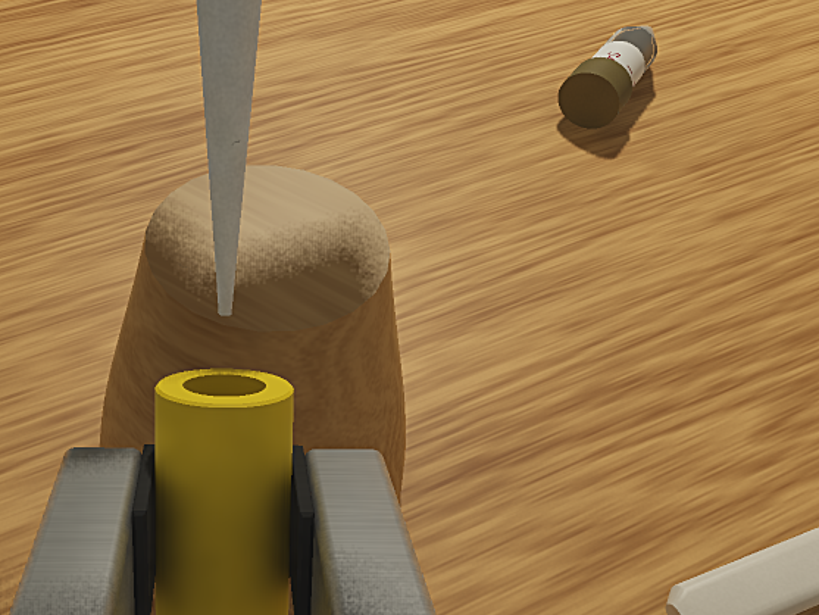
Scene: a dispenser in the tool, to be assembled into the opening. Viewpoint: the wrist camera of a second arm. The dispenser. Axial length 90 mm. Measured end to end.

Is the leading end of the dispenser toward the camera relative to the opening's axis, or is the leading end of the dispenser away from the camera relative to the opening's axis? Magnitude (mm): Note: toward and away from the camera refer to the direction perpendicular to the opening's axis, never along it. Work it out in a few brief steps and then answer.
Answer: Tip at [225, 314], opening at [224, 385]
Gap along the axis ≈ 3.5 mm
Pushed straight in, it lands at [224, 334]
Its miss has a component of 49.9 px away from the camera
Scale that way ≈ 1.54 px/mm
Offset = 49.9 / 1.54 = 32.4 mm
=> away, 32.4 mm

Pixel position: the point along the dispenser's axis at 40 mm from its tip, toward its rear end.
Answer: [228, 72]

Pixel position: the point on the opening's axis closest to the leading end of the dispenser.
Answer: [224, 360]
